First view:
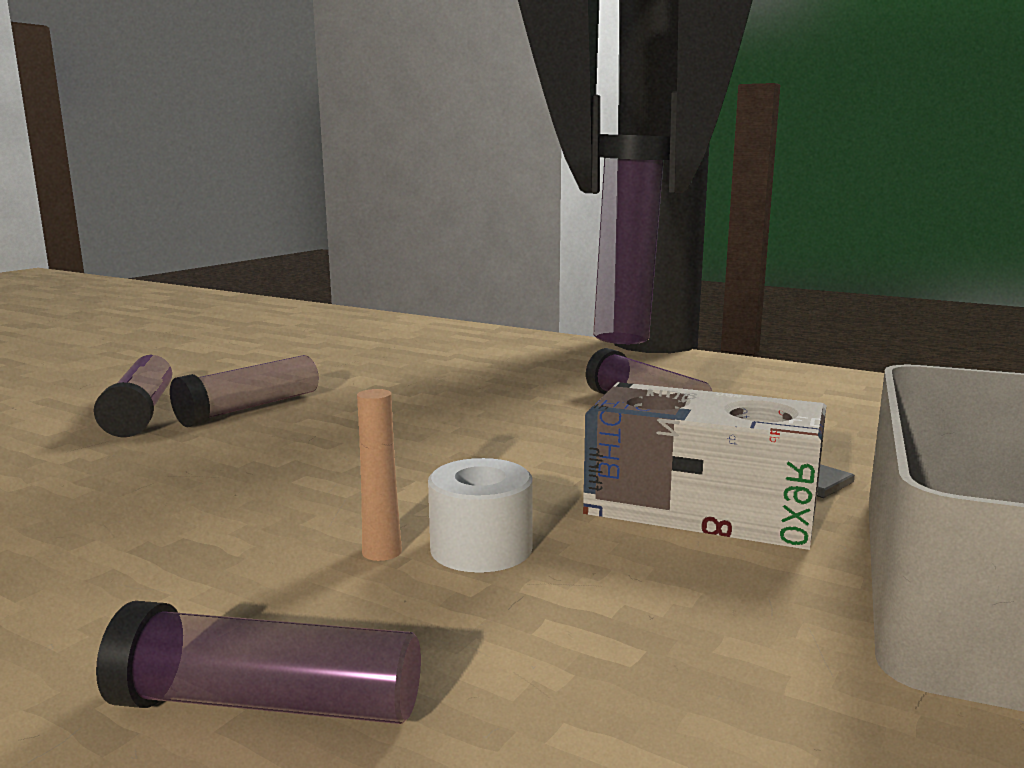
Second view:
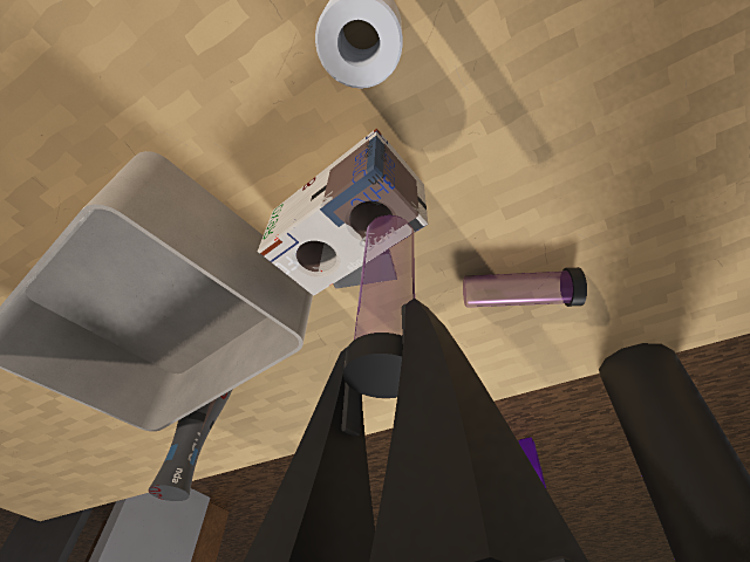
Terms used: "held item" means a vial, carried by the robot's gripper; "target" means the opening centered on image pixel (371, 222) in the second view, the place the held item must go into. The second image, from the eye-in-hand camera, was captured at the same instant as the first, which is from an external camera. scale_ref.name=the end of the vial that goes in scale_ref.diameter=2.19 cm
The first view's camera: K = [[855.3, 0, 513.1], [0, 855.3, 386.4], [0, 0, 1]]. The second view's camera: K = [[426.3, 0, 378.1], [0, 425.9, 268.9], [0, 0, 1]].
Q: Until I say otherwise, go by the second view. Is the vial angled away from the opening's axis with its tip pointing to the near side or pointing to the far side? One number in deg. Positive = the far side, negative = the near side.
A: -2

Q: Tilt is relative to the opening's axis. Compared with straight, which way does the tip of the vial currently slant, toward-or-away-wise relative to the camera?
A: Toward the camera

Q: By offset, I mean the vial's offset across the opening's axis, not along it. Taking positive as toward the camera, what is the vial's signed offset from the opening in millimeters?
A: +11.1 mm

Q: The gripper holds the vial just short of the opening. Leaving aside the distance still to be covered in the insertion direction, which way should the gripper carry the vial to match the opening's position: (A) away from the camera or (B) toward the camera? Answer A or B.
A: A

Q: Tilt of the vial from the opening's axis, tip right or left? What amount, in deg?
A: Right, 1°

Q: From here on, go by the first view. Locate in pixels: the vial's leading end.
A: (620, 338)

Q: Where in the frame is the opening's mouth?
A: (655, 399)

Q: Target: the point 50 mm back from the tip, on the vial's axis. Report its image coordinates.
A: (630, 208)

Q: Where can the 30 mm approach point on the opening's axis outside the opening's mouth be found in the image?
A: (659, 325)

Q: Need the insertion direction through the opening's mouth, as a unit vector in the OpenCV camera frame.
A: [0.00, 0.96, 0.28]

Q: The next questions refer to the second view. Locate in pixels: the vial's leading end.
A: (390, 233)

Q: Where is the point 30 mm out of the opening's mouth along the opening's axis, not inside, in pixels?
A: (368, 259)

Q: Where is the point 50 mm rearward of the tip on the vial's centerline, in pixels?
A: (386, 316)

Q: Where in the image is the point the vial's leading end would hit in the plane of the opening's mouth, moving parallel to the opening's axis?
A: (390, 204)

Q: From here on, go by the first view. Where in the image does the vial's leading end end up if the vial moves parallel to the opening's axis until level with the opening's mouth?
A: (618, 397)
